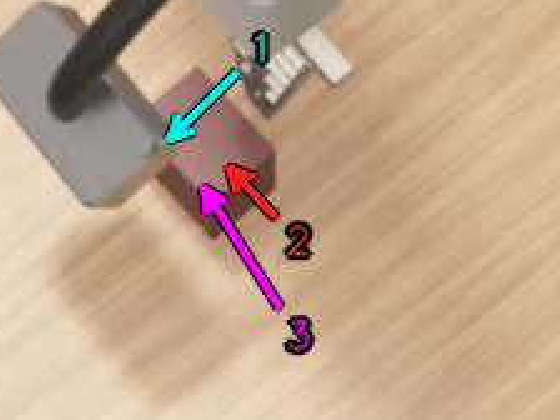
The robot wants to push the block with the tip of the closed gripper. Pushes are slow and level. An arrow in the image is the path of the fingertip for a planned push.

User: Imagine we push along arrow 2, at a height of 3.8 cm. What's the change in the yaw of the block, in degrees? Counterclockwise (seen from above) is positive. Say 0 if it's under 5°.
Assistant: 0
